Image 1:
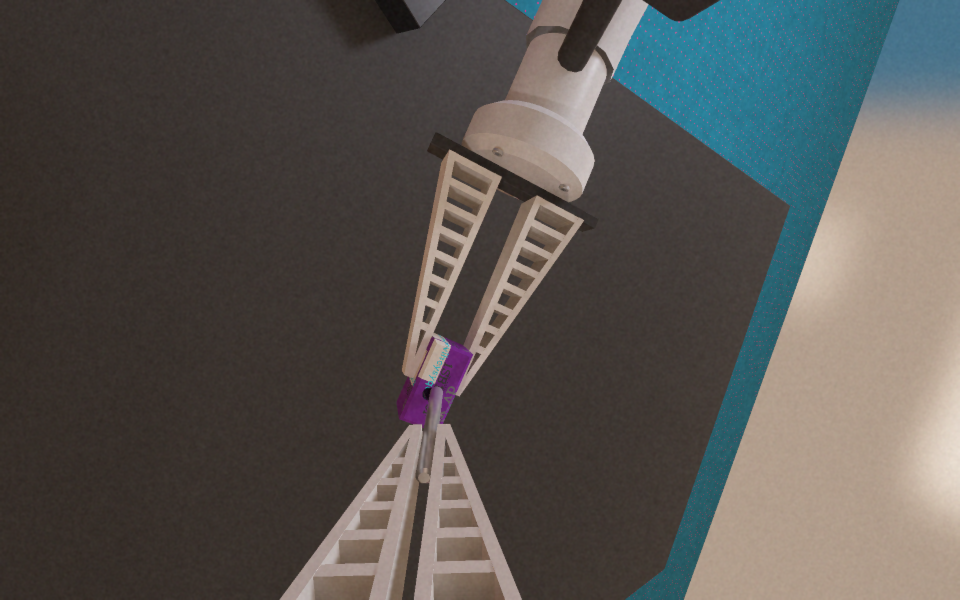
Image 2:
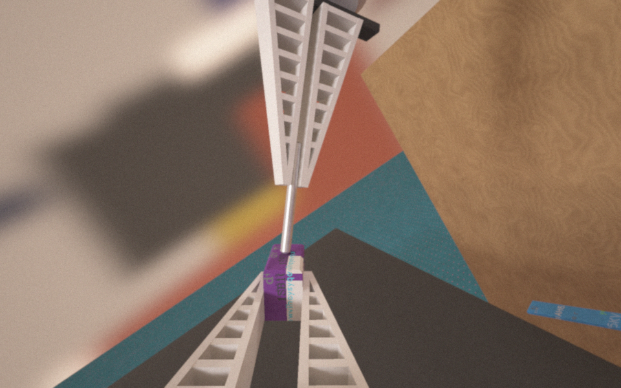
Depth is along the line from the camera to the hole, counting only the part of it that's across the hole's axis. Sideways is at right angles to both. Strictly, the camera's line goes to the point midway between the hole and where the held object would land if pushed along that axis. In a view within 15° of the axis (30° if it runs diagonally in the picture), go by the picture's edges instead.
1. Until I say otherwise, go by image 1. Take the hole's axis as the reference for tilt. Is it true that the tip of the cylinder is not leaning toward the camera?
No
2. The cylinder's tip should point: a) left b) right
a
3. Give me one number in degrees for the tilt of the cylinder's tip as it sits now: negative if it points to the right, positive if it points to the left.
-14°
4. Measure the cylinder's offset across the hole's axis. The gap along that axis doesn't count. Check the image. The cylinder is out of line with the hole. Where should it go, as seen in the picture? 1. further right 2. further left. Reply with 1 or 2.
2
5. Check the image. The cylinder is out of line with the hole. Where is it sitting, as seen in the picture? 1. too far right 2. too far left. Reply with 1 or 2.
1
